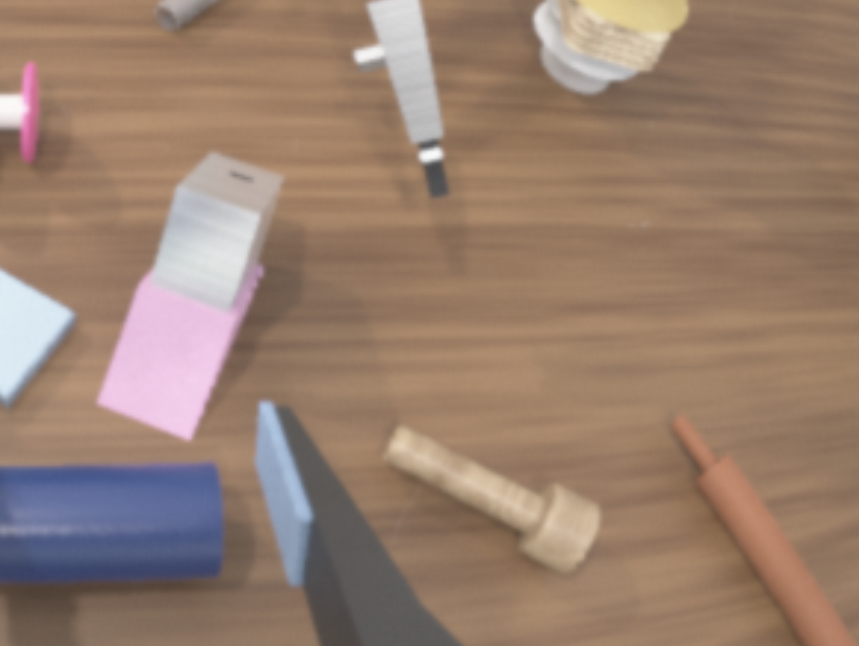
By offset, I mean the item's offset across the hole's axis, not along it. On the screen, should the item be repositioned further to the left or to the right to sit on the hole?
It should be repositioned further to the left.

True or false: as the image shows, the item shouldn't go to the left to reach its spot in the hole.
False

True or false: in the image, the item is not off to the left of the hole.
True

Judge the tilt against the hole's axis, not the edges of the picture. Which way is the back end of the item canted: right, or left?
It's canted left.

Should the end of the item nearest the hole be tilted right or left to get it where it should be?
left

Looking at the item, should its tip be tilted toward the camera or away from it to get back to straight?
away

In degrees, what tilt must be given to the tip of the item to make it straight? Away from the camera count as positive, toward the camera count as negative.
+6.3°
